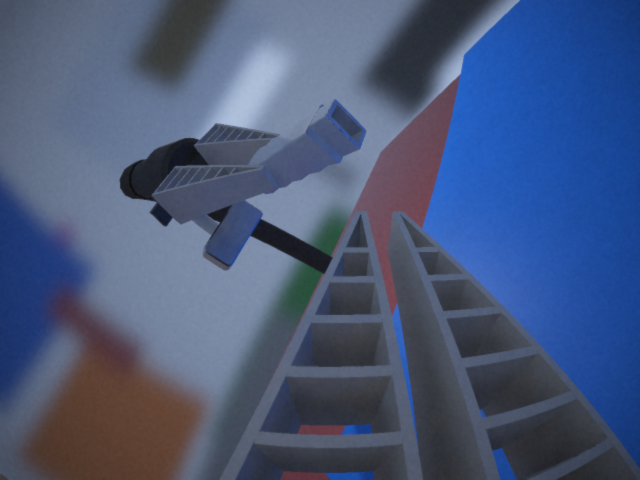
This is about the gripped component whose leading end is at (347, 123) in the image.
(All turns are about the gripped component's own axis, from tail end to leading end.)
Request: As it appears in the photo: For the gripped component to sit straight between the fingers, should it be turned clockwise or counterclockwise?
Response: clockwise
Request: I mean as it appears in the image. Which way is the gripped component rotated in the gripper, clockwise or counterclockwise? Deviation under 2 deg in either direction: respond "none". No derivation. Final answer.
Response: counterclockwise
